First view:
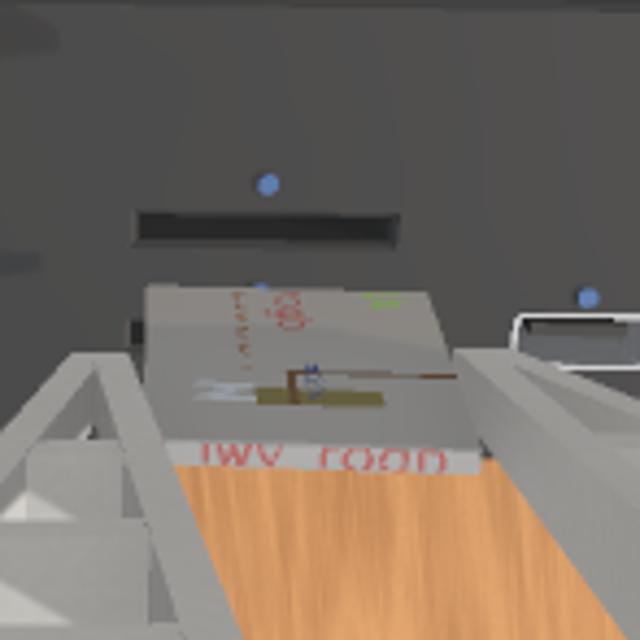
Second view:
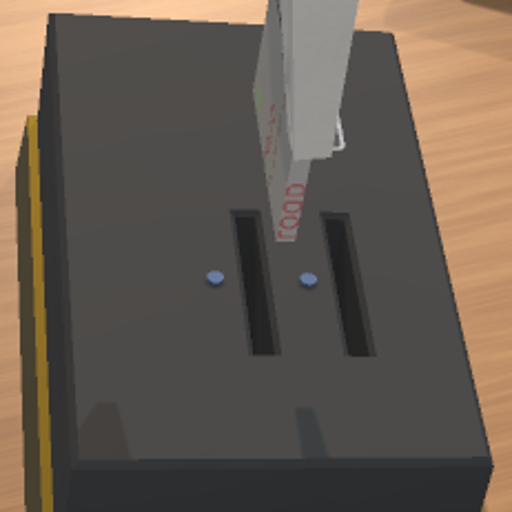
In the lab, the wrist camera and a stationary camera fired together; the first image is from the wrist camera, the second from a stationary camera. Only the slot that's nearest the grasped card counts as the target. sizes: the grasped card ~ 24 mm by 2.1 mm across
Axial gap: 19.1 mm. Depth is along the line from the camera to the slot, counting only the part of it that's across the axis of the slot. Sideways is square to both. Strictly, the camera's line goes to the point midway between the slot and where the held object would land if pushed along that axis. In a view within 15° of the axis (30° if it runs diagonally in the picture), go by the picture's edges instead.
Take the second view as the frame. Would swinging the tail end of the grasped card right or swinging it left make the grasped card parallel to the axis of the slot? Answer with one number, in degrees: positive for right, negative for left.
0
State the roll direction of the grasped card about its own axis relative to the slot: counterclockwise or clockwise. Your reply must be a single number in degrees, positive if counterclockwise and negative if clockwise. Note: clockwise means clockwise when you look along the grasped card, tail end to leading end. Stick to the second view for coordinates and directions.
2
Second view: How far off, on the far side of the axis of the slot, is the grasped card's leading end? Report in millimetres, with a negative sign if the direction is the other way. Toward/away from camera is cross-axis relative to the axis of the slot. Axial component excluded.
-1
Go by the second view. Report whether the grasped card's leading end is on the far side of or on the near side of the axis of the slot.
Near side
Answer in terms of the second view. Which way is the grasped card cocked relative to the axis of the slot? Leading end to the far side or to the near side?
Far side
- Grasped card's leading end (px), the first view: (285, 299)
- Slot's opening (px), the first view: (264, 230)
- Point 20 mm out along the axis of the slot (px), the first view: (299, 310)
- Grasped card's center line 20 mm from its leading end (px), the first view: (299, 391)
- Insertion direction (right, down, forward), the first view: [0.00, -0.40, 0.92]
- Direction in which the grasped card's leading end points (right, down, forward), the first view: [0.10, -0.38, 0.92]
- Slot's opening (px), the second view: (254, 280)
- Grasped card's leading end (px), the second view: (273, 165)
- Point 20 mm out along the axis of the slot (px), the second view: (278, 153)
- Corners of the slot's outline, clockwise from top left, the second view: (235, 212), (255, 213), (275, 351), (254, 351)
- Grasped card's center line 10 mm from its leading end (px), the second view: (284, 104)
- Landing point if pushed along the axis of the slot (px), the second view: (250, 286)
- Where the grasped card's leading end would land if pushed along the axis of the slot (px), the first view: (253, 224)
